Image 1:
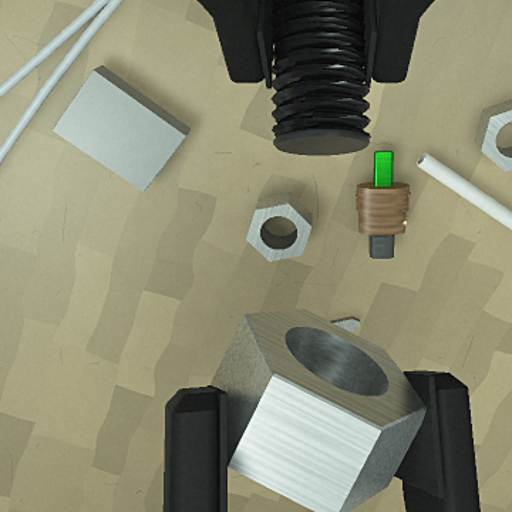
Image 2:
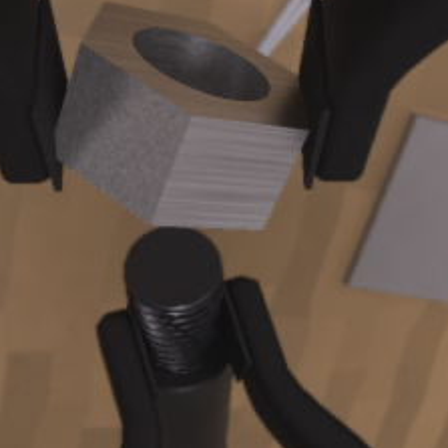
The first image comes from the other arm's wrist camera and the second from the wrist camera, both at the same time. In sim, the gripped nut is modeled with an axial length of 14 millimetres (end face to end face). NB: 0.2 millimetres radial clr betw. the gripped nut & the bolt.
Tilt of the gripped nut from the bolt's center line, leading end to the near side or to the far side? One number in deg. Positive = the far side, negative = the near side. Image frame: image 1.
-18

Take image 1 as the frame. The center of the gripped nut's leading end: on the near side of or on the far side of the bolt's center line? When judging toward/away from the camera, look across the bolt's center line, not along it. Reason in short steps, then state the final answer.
Image 1: leading end at (337, 359), bolt at (321, 146)
Image 2: leading end at (164, 165), bolt at (173, 265)
Let g be the gap along the axis, d the offset away from image 1's camera, and s the offset to the right in image 1
s ≈ 1.7 mm
In image 1 it looks 30.3 mm out along the axis: 0.98 g + 0.21 d = 30.3
In image 2 it looks 12.0 mm out along the axis: 0.5 g + 0.84 d - 0.22 s = 12.0
Solving: g = 31.8 mm, d = -4.2 mm
So: Near side

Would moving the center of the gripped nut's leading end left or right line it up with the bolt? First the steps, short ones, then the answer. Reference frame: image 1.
Leading end at (337, 359), bolt at (321, 146)
Gap along the axis ≈ 32.0 mm
Pushed straight on, it lands at (332, 140)
Its miss has a component of 10.8 px right
Scale that way ≈ 6.45 px/mm
Offset = 10.8 / 6.45 = 1.7 mm
So: Left

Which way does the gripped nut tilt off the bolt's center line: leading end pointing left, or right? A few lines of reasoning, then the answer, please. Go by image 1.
Leading end at (337, 359)
10 mm back along its center line: (307, 418)
If it were straight, that would be at (338, 433)
The difference has a component of 31.7 px left
At about 7.05 px/mm, that's 31.7 / 7.05 = 4.5 mm
Its back end leans asin(4.5 / 10) = 27° that way, so its leading end points right
So: Right

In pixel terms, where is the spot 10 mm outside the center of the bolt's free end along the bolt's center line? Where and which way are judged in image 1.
(322, 209)

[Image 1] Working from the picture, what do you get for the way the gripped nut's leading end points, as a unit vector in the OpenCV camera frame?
[0.43, -0.89, -0.12]

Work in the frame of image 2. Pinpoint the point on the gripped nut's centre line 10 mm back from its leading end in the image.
(192, 91)

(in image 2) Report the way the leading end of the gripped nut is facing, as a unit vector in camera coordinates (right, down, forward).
[-0.35, 0.76, 0.55]

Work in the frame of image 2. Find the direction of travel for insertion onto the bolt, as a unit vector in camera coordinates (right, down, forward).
[-0.02, 0.47, 0.88]

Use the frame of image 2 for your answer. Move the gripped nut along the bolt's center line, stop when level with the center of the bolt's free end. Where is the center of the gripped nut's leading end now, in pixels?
(171, 292)

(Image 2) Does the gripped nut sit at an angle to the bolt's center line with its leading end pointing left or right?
Left

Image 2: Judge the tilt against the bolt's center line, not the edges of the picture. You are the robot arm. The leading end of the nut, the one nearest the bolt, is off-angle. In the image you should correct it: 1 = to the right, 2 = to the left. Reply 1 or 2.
1
